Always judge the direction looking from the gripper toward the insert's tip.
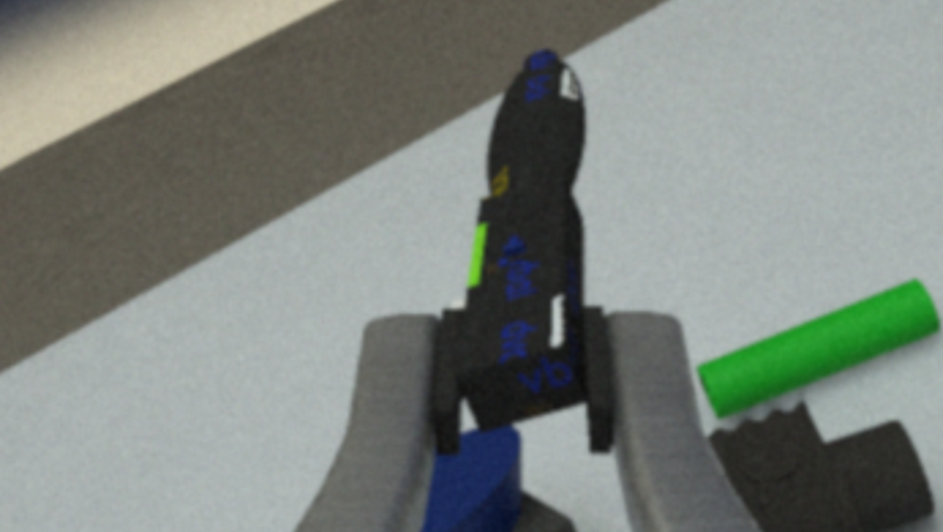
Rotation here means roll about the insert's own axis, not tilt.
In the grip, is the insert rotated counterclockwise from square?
Yes

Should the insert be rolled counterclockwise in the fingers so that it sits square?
No
